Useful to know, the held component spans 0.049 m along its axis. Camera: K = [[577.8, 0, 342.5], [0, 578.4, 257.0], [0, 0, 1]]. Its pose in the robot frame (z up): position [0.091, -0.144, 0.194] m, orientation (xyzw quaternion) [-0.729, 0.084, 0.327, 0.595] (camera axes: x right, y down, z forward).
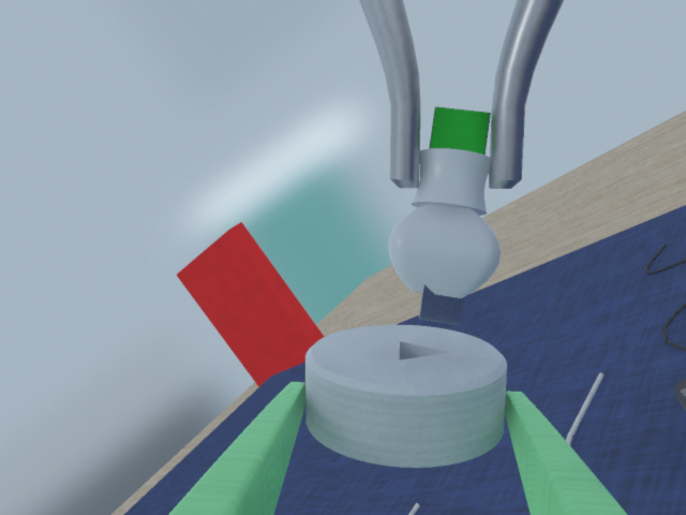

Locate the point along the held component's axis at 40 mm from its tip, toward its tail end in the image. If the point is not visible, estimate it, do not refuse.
(456, 150)
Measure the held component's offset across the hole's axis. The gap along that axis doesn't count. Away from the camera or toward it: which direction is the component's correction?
Toward the camera.
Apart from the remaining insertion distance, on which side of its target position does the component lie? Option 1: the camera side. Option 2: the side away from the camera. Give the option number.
2
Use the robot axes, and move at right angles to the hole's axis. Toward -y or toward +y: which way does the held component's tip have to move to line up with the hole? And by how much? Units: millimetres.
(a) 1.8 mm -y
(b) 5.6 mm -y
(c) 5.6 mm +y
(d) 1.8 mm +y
a
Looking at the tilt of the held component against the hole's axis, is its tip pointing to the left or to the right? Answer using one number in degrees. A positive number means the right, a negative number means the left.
-7
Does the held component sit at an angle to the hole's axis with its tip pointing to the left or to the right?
Left
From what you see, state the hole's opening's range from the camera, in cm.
13.5 cm
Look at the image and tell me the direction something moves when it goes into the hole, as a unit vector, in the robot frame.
[-0.57, -0.12, -0.81]
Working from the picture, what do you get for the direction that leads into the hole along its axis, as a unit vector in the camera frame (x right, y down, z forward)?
[0.00, 0.99, 0.16]
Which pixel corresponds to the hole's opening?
(416, 350)
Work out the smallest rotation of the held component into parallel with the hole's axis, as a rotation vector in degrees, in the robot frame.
[13, -5, -8]
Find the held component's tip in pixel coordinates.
(432, 321)
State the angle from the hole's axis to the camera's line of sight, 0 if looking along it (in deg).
72 deg
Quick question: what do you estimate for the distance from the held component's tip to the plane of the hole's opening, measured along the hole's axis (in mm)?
6.8 mm
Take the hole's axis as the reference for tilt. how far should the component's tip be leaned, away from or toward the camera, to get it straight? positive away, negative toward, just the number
+15°
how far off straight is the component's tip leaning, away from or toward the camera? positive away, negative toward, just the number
-15°
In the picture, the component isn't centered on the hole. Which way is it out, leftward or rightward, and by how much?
Rightward, 3.5 mm
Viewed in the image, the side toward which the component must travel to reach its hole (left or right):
Left
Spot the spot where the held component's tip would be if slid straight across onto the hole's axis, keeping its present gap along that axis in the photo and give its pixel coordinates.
(417, 322)
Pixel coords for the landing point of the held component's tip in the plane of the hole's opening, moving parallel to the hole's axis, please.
(431, 349)
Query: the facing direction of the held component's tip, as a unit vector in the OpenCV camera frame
[-0.15, 0.99, -0.07]
